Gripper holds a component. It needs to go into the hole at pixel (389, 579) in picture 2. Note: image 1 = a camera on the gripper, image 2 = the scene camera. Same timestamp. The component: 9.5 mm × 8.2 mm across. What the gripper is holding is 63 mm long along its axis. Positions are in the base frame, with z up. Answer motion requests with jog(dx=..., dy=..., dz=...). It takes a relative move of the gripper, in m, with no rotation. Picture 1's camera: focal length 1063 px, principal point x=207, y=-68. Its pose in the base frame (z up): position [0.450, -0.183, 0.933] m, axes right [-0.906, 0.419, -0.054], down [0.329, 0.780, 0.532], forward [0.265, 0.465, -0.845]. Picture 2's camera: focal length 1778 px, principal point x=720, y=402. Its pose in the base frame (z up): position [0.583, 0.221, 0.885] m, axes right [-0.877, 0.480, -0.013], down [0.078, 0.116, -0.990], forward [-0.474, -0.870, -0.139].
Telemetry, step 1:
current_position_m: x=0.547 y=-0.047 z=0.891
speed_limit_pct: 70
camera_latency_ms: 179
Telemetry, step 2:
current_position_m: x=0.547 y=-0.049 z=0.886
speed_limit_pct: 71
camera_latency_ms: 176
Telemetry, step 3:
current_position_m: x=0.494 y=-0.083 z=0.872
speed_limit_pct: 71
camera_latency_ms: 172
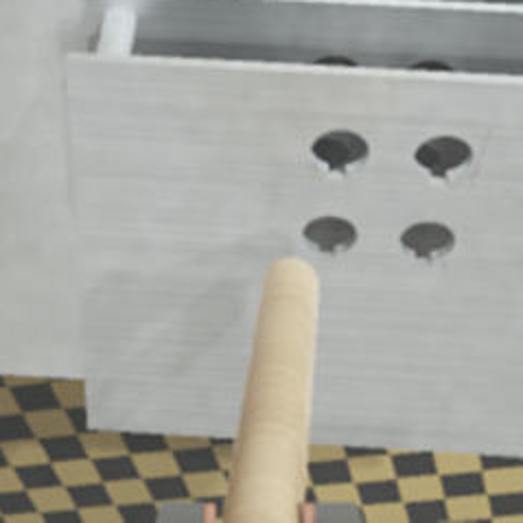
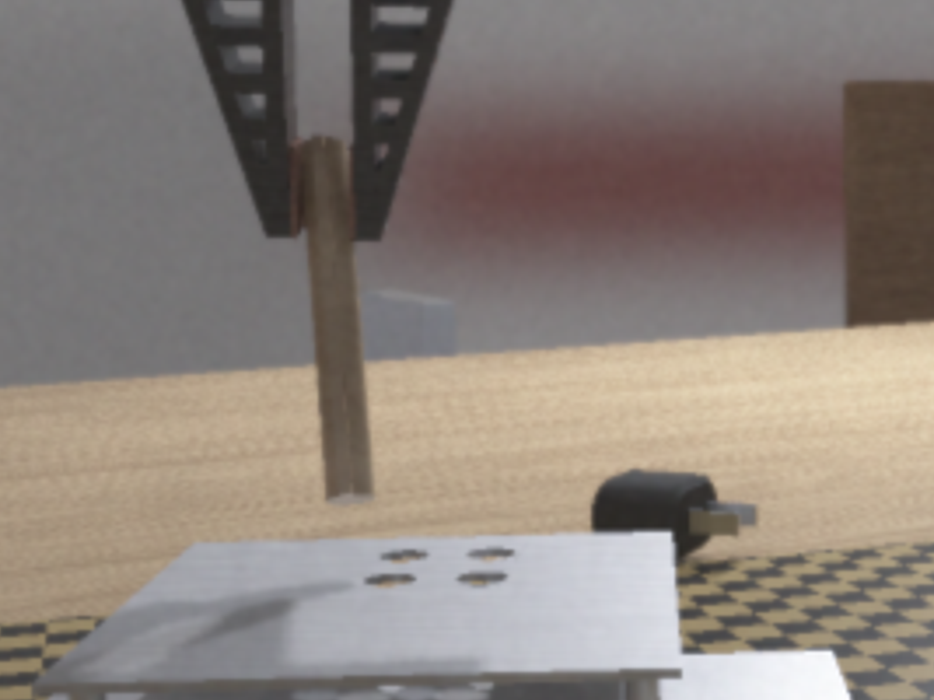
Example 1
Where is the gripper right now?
x=0.494 y=-0.083 z=0.872
